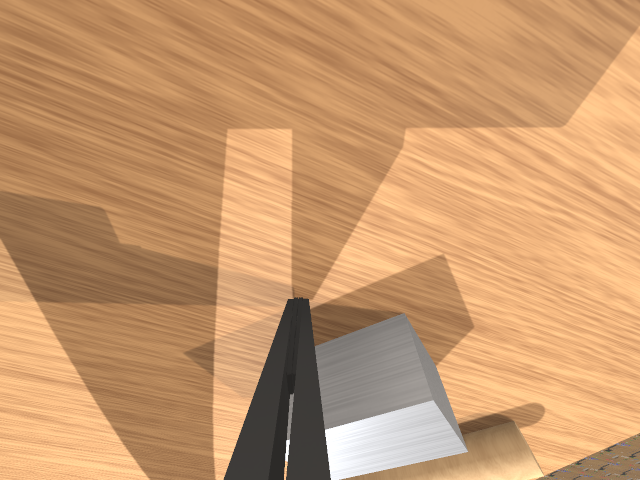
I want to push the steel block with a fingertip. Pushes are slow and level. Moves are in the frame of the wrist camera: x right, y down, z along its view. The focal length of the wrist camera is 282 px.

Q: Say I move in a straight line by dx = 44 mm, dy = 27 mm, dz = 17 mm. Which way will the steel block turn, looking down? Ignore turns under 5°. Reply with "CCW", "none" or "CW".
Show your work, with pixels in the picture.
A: The push goes from [299, 307] to [386, 350].
In the picture, it goes mostly right.
The center of mass is at [361, 401]. Projected to the push's height, it's at [357, 372].
The push's line passes above the center of mass.
Pushing right, above the center of mass, turns it clockwise.
Answer: CW
